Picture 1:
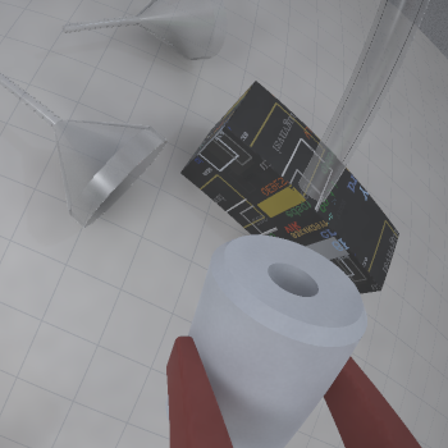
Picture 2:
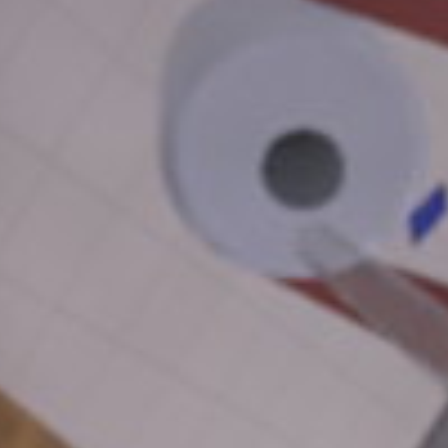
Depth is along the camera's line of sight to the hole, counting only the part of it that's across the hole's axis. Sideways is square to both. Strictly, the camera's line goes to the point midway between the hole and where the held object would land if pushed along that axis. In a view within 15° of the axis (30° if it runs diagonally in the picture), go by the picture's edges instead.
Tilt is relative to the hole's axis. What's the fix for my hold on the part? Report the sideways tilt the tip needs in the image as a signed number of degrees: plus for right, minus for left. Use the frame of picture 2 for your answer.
14.3°
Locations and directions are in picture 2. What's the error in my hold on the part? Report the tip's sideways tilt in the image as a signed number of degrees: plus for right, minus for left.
-14.3°
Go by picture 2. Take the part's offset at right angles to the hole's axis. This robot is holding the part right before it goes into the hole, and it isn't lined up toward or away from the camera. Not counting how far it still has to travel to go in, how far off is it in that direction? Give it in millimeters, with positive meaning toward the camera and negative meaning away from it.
-3.9 mm
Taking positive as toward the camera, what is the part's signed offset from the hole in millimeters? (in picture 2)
-3.9 mm
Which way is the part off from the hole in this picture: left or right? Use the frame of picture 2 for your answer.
left
